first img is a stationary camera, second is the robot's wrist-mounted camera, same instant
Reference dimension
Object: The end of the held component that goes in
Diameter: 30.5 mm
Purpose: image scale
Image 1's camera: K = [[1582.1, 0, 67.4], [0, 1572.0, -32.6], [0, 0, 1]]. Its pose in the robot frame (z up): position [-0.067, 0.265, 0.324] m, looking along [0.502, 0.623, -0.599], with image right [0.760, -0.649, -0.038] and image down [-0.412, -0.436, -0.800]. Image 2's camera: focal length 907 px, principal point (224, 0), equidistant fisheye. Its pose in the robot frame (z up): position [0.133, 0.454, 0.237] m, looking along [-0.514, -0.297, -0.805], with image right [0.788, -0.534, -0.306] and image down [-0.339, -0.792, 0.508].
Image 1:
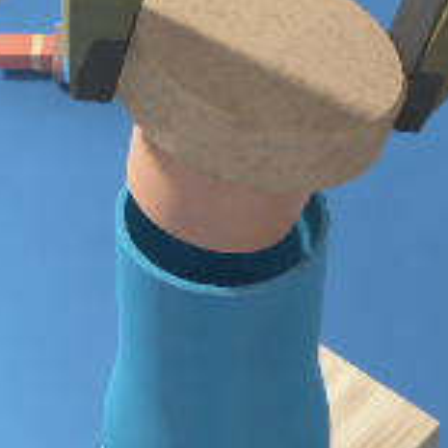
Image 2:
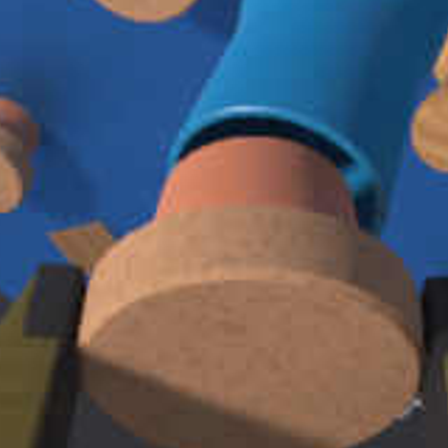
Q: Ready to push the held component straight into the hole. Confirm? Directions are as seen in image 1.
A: Not yet. Swing the held component's tail end 15° left and 3° closer to the camera, pivoting on its leading end. Shift the held component 1.8 mm right and 1.1 mm closer to the camera. Then push it straight in.
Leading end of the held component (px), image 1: (211, 188)
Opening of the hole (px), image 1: (222, 212)
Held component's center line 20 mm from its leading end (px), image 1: (247, 93)
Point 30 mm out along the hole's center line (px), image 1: (226, 68)
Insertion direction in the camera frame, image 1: [0.04, 0.80, 0.60]
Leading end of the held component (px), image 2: (256, 207)
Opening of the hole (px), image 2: (274, 198)
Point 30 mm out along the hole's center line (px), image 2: (210, 355)
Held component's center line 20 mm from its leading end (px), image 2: (252, 316)
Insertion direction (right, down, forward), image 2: [0.31, -0.51, 0.80]
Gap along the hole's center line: 4.1 mm
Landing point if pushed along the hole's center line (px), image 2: (264, 189)
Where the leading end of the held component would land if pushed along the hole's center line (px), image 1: (211, 206)
